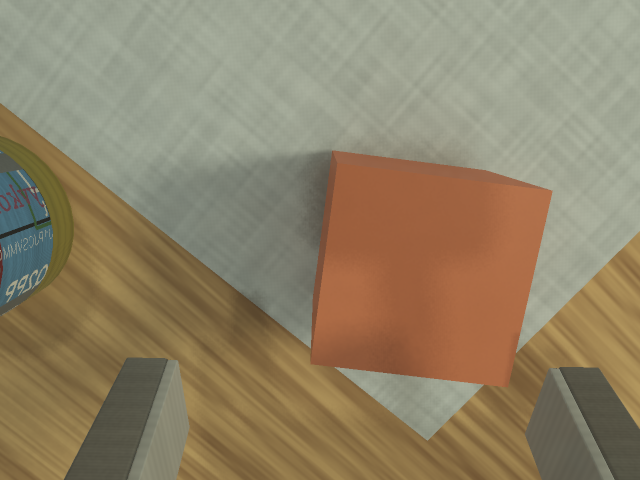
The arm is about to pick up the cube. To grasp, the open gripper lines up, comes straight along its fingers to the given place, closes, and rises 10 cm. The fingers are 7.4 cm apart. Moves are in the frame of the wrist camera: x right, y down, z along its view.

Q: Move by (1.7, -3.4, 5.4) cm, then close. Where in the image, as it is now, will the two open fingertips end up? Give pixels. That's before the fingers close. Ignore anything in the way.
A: (282, 234) and (517, 240)

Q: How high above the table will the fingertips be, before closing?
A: 1.9 cm

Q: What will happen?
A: It's held firmly, and lifts cleanly.
